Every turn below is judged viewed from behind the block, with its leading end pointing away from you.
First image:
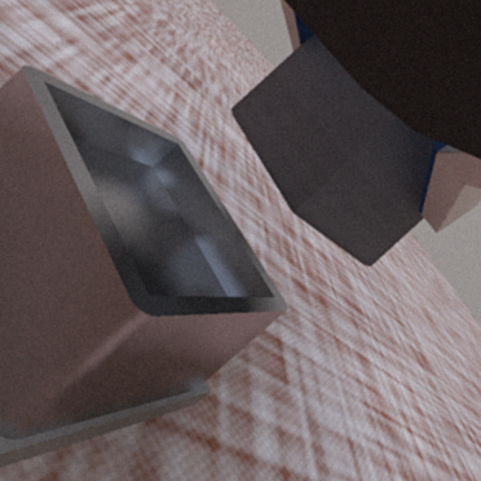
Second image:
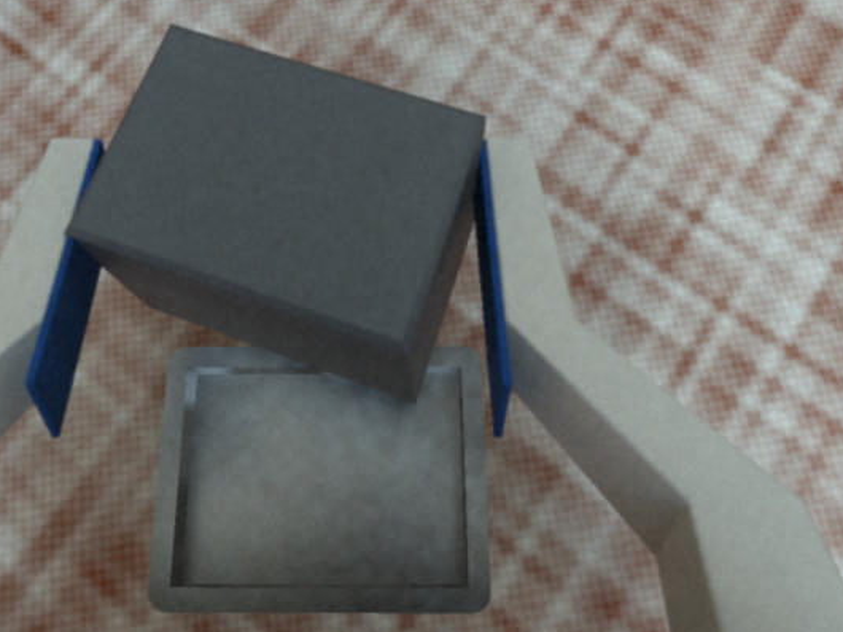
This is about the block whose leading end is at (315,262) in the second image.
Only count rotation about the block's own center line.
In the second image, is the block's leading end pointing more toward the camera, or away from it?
away
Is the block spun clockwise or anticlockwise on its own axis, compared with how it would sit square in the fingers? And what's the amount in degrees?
clockwise, 20°
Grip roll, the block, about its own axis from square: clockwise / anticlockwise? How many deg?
clockwise, 20°
